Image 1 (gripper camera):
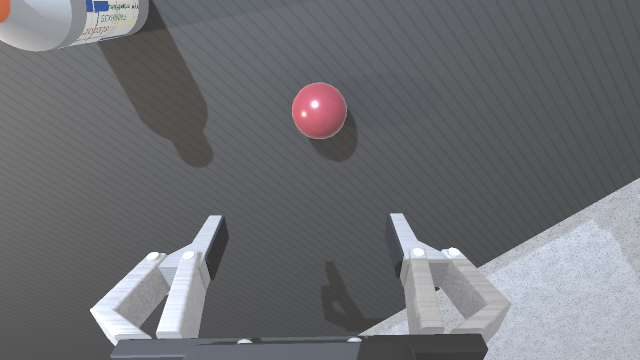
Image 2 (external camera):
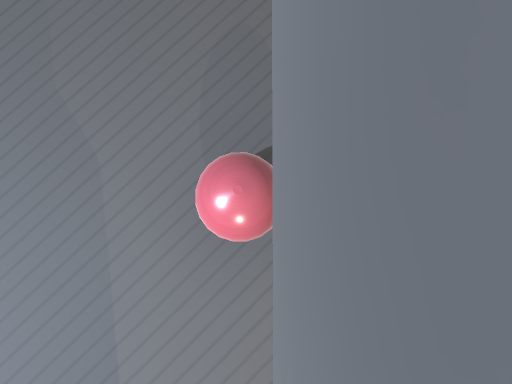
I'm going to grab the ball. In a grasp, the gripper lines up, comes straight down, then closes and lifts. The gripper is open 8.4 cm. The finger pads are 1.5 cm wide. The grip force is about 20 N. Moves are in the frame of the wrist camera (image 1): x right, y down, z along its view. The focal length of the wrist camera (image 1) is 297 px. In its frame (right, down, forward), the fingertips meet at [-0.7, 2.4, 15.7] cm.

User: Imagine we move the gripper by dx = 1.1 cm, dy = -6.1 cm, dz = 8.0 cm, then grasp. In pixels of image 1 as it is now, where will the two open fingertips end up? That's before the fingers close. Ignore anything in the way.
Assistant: [272, 134] and [377, 133]

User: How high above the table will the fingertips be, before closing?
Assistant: 3.9 cm

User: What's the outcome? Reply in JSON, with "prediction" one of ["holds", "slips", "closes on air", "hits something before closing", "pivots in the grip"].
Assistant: {"prediction": "slips"}
